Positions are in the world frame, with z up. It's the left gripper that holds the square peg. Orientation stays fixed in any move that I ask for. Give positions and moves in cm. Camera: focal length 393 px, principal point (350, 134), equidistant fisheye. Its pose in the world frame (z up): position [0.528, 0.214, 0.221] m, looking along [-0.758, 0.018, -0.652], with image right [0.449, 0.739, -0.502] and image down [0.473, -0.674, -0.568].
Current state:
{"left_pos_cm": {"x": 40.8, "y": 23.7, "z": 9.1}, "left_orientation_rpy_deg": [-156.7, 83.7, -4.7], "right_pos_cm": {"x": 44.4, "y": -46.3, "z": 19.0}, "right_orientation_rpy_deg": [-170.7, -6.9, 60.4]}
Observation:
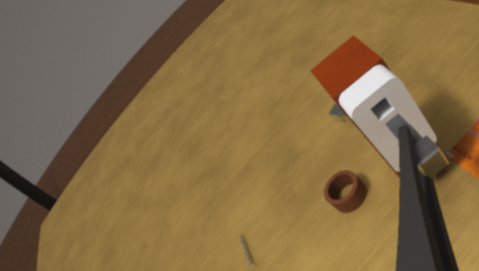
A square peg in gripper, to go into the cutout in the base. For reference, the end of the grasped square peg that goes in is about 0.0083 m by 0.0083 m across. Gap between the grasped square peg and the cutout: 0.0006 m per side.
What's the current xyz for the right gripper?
{"x": 44.4, "y": -46.3, "z": 19.0}
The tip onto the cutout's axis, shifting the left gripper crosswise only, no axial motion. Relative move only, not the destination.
{"x": 0.0, "y": 0.0, "z": 0.2}
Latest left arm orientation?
[-156.7, 83.7, -4.7]
